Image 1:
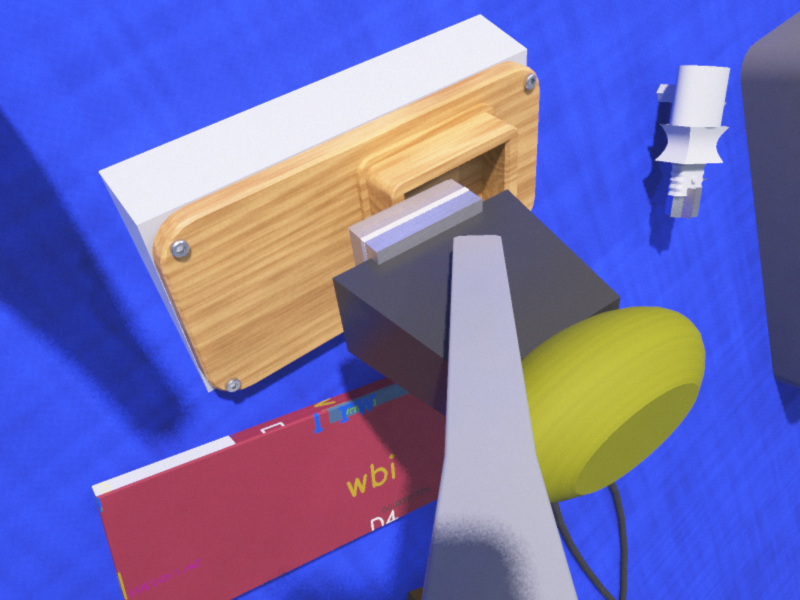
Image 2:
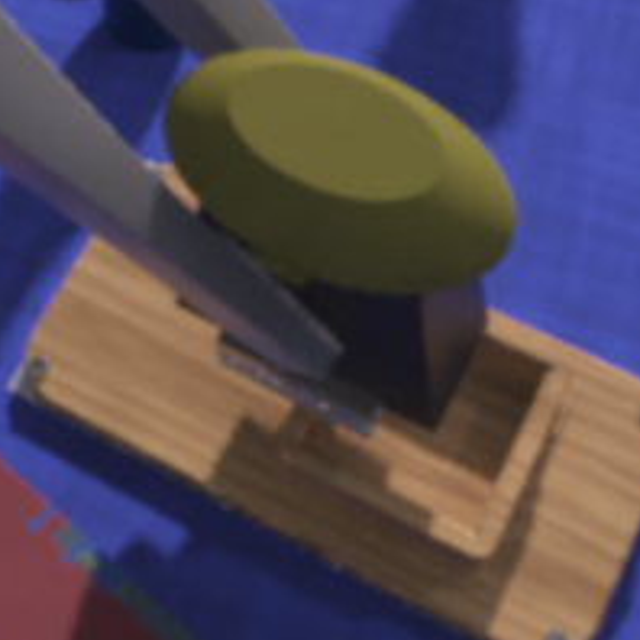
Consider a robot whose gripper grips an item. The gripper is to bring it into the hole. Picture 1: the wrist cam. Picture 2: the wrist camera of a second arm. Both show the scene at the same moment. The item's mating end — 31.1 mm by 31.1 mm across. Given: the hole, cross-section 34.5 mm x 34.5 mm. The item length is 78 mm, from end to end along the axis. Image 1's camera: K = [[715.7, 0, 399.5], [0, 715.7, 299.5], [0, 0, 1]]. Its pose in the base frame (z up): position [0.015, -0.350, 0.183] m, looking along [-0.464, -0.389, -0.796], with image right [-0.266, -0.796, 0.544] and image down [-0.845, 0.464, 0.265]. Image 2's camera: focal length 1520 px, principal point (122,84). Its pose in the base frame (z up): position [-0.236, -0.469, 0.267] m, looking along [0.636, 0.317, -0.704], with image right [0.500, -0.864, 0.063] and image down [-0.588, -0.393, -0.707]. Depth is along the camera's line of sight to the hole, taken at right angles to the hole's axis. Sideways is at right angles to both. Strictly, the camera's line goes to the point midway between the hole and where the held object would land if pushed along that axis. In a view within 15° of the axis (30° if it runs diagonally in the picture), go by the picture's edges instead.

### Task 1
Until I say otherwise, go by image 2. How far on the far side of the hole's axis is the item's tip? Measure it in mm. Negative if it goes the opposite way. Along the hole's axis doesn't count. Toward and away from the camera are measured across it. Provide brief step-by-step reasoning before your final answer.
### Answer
Image 2: tip at (329,336), hole at (425,404)
Image 1: tip at (404,249), hole at (461,221)
Let g be the gap along the axis, d the offset away from image 2's camera, and s the offset to the right in image 2
s ≈ -19.5 mm
In image 2 it looks 7.3 mm out along the axis: 0.32 g + 0.94 d + 0.1 s = 7.3
In image 1 it looks -8.2 mm out along the axis: 0.79 g - 0.57 d + 0.24 s = -8.2
Solving: g = 2.1 mm, d = 9.1 mm
Final answer: 9.1

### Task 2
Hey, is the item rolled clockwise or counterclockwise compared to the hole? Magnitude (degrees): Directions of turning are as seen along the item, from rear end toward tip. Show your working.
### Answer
Across its tip, its midline runs from (260,302) to (400,370)
Matched to the hole, that would run from (260,303) to (401,370)
So it's rolled about 0°
Final answer: 0°

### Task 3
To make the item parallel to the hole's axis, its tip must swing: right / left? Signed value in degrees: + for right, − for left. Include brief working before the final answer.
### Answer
Tip at (329,336)
50 mm back along its center line: (332,216)
If it were straight, that would be at (338,226)
The difference has a component of 7.5 px left
At about 6.21 px/mm, that's 7.5 / 6.21 = 1.2 mm
Its rear end leans asin(1.2 / 50) = 1° that way, so its tip points right
Final answer: -1

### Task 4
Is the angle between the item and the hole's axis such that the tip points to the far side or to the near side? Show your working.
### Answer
Tip at (329,336)
50 mm back along its center line: (332,216)
If it were straight, that would be at (338,226)
The difference has a component of 8.8 px to the far side
At about 5.6 px/mm, that's 8.8 / 5.6 = 1.6 mm
Its rear end leans asin(1.6 / 50) = 2° that way, so its tip points to the near side
Final answer: near side

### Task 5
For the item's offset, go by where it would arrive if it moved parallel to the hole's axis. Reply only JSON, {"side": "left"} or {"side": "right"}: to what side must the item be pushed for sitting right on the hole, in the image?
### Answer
{"side": "right"}
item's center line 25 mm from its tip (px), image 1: (464,297)
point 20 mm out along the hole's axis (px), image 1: (511,255)
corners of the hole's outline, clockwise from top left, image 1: (406,195), (507,143), (506,242), (417,295)
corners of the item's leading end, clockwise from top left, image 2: (295,241), (434,306), (366,437), (224,366)
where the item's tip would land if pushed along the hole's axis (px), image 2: (329,340)
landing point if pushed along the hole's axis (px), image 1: (399,246)
